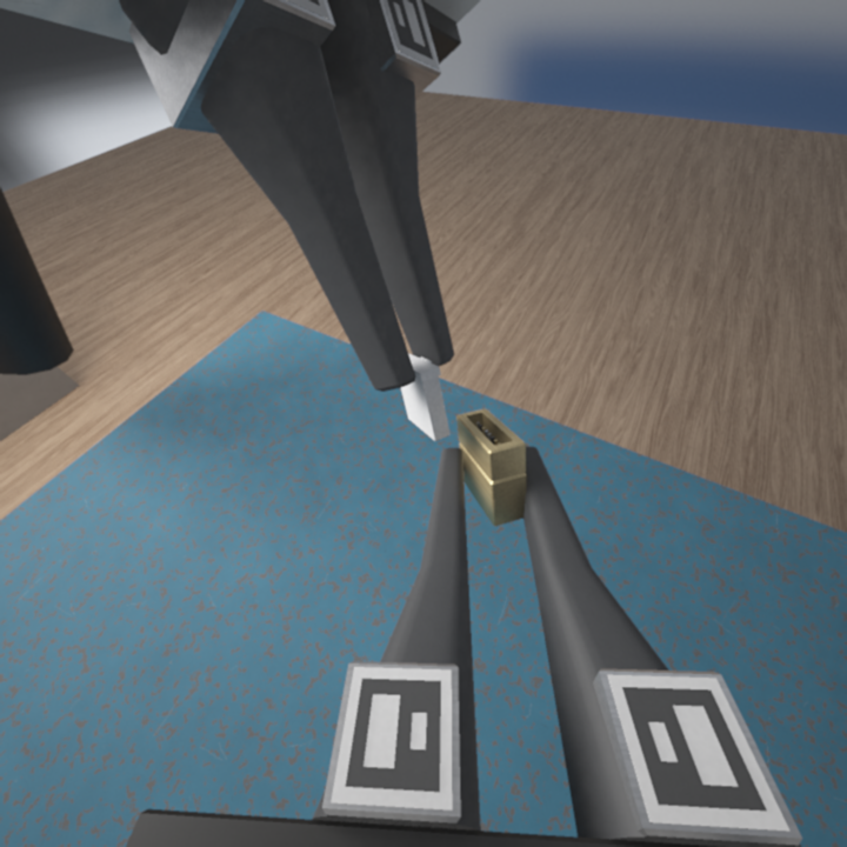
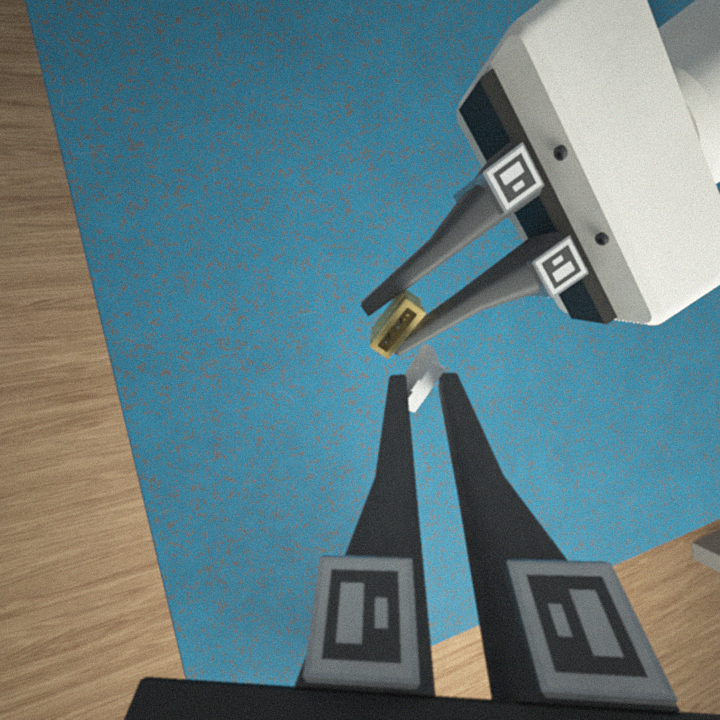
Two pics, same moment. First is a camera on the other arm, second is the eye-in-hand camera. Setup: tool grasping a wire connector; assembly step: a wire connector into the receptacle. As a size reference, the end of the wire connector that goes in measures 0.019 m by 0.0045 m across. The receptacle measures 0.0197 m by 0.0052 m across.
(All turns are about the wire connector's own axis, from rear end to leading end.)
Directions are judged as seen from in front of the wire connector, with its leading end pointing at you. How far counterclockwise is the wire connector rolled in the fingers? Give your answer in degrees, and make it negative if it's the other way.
31
